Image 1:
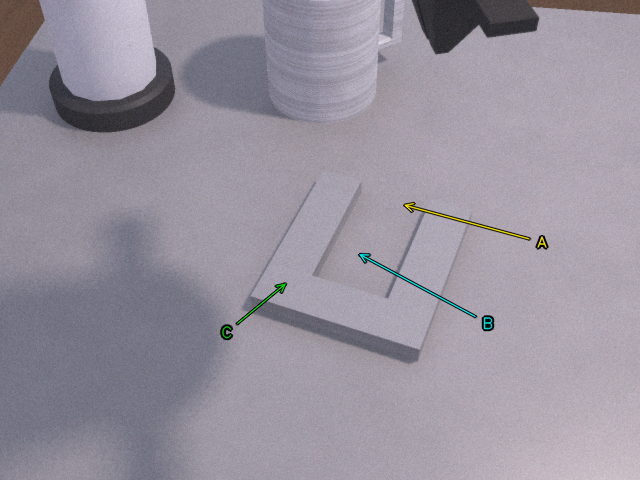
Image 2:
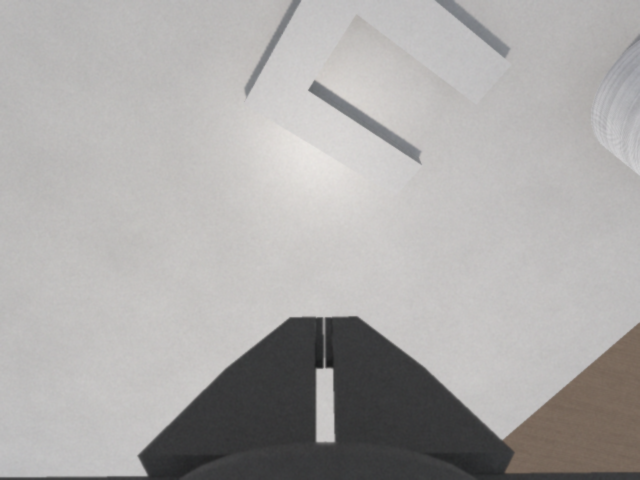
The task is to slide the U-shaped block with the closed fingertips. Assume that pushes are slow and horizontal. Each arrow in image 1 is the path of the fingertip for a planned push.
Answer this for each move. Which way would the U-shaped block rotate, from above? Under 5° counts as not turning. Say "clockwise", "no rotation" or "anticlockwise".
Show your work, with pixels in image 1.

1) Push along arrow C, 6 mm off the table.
Center of mass: [362, 265]
Path: [237, 323] to [285, 284]
Looking along the push, its line passes 24 mm left of the center of mass.
Pushing on the left turns it clockwise.
Answer: clockwise
